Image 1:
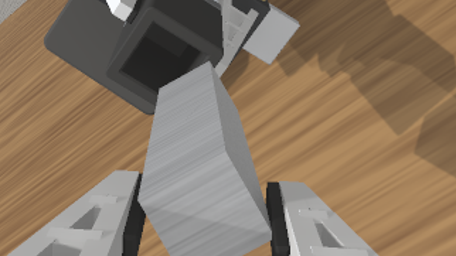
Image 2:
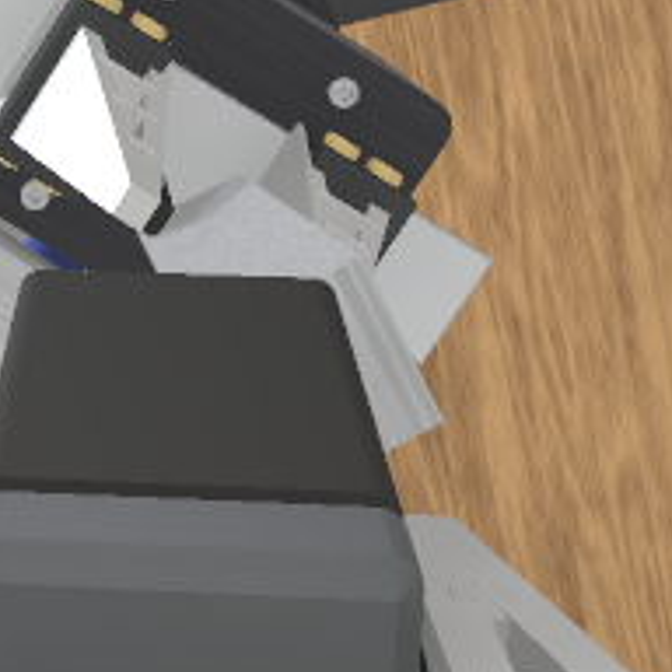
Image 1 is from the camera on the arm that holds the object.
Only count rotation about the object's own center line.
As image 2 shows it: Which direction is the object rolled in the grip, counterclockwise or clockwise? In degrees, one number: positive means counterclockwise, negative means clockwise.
-31.9
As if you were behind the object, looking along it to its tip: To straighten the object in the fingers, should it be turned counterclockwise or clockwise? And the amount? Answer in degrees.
31.9° clockwise
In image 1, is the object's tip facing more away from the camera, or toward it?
Away
